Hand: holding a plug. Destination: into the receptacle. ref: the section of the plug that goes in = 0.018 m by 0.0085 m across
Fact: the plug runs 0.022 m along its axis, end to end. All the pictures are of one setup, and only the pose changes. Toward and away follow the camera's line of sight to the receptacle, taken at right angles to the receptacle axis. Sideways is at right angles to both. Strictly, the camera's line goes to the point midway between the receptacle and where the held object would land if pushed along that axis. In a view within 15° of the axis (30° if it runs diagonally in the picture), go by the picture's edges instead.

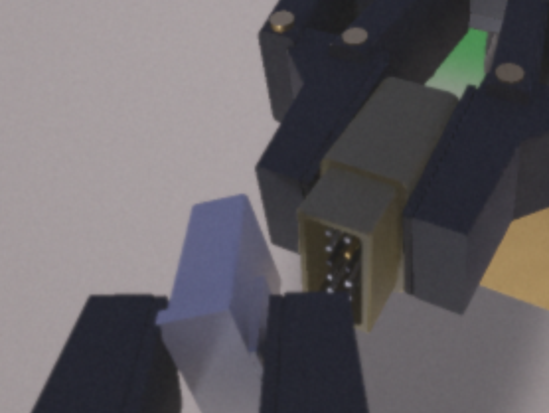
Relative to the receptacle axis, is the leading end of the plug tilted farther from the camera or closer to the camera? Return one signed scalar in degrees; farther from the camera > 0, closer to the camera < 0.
17
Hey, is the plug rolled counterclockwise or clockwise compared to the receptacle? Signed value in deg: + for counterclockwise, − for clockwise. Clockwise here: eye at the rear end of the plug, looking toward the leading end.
15
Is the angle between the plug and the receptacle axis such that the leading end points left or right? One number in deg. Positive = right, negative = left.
-22
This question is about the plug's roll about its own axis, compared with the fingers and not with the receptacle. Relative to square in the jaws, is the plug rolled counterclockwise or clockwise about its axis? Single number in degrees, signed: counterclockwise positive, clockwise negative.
15
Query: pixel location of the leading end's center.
(238, 244)
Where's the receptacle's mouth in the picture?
(333, 274)
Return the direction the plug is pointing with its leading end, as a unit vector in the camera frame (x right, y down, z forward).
[-0.02, -0.46, 0.89]

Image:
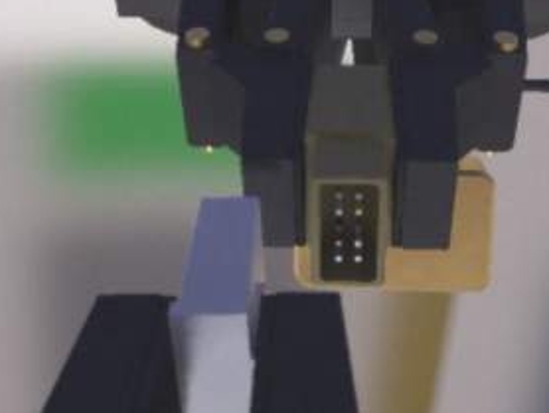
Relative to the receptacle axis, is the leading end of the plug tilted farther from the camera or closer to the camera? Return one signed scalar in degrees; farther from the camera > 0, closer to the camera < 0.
-2
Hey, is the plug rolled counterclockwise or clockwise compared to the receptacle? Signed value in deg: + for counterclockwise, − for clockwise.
0
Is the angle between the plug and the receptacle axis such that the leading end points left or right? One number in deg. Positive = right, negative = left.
-2
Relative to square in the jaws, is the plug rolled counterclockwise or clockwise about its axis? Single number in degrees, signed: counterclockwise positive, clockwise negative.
0
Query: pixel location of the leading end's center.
(233, 244)
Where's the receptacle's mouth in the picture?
(348, 234)
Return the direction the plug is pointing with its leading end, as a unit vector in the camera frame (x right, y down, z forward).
[-0.02, -0.46, 0.89]

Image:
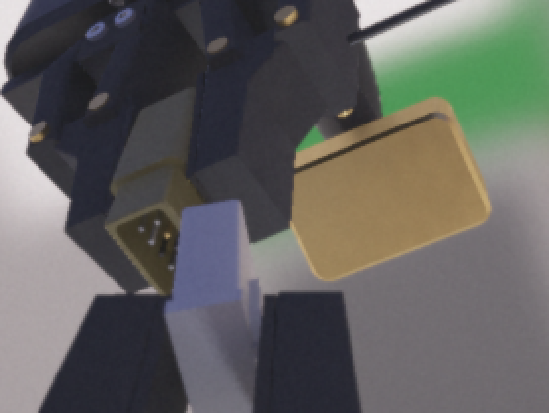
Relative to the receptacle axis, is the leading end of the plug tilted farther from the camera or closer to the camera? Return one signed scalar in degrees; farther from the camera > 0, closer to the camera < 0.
5
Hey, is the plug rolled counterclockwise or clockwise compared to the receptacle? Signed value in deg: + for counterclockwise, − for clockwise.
-19
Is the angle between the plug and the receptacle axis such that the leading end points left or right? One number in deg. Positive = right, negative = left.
-5
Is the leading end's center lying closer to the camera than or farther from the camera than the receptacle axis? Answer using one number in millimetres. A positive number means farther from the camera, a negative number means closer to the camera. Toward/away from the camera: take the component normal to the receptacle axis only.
-10.8
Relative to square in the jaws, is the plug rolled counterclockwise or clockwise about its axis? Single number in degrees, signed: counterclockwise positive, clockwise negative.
7
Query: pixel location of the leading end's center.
(221, 252)
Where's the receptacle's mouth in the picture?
(167, 258)
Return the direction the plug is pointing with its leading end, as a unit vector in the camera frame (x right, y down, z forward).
[-0.13, -0.37, 0.92]

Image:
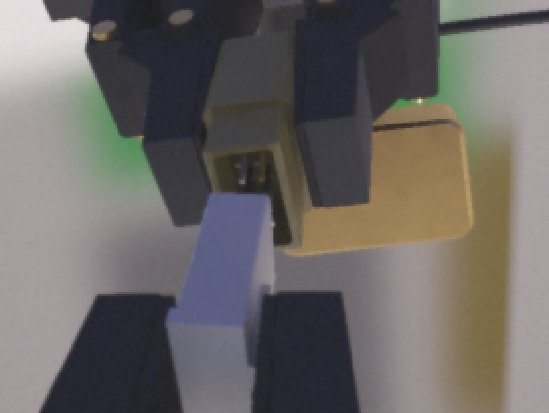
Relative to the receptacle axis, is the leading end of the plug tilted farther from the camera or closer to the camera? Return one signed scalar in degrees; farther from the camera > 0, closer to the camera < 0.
-6
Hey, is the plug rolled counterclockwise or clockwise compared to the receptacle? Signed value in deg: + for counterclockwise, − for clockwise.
-8
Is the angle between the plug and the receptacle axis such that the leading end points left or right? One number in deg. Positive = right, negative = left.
4
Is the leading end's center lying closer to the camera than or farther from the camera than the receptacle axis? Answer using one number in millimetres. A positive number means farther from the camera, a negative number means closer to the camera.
1.6
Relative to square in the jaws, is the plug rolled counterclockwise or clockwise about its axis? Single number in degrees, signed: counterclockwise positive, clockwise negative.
0
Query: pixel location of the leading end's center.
(244, 237)
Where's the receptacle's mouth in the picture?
(254, 202)
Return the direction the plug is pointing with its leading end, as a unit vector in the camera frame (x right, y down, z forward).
[0.07, -0.53, 0.84]

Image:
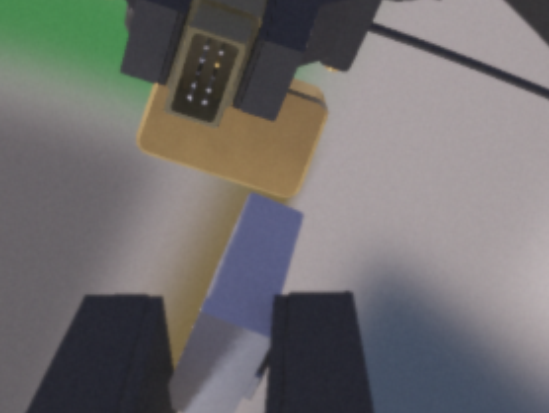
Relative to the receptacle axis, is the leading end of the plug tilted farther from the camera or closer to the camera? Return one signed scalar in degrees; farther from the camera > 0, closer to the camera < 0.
-3
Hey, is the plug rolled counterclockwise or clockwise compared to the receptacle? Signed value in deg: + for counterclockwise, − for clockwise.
-1
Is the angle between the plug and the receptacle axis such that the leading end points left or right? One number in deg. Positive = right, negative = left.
7
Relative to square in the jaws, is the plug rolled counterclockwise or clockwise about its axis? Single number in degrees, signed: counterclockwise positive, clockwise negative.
-21
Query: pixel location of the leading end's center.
(259, 242)
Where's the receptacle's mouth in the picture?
(203, 79)
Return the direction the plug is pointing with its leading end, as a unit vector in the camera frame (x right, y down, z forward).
[0.15, -0.48, 0.87]

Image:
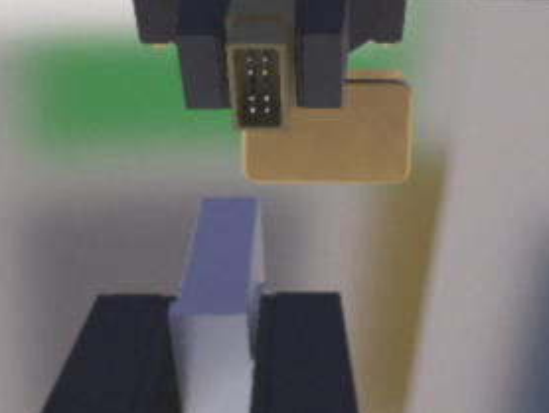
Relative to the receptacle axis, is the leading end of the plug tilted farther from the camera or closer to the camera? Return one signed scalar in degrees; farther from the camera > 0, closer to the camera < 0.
0
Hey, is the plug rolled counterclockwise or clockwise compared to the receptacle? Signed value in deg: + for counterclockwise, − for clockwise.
0
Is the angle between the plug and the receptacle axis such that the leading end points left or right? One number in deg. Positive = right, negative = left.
0
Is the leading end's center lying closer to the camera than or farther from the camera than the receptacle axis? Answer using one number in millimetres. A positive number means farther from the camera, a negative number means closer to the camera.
0.0
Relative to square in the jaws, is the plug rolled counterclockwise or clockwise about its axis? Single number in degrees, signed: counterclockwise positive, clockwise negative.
0
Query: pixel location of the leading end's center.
(233, 244)
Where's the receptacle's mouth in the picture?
(257, 89)
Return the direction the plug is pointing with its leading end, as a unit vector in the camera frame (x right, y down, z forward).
[-0.02, -0.46, 0.89]

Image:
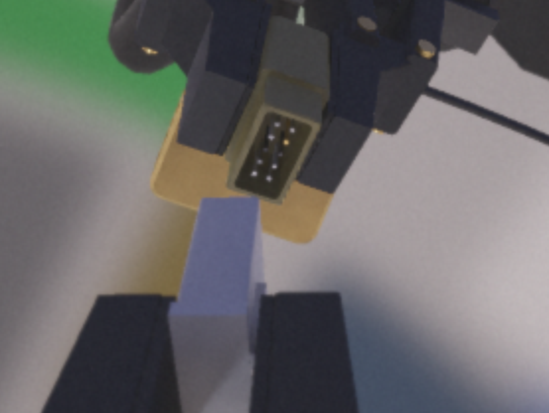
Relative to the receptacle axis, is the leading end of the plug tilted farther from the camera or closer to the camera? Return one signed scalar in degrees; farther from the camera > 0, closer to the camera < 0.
0
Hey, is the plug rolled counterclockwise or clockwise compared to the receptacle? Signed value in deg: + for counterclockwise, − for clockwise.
23
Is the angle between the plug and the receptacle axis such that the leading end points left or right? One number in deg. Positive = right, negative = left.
0
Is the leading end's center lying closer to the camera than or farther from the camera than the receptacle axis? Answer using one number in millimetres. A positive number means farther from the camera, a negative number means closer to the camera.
-4.6
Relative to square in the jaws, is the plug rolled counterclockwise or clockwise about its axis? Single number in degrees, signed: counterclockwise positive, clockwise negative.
0
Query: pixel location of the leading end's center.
(233, 244)
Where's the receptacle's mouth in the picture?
(272, 156)
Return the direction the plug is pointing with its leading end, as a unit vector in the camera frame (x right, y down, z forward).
[-0.02, -0.46, 0.89]

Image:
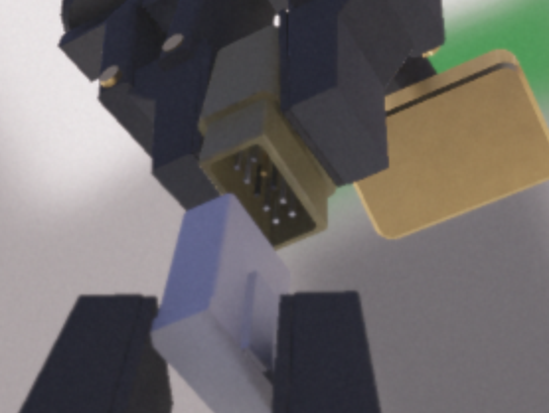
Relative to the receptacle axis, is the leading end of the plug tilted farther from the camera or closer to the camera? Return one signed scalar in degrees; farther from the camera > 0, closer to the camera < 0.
0
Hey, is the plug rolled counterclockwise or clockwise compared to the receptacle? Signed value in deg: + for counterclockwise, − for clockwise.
0
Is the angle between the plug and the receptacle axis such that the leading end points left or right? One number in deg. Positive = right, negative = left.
0
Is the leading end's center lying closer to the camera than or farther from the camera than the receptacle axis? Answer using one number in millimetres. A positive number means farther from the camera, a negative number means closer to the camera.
3.9
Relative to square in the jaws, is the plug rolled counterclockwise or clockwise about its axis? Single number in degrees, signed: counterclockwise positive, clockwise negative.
27
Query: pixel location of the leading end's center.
(238, 244)
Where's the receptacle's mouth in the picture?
(264, 197)
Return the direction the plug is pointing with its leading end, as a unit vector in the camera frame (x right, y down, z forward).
[-0.02, -0.46, 0.89]
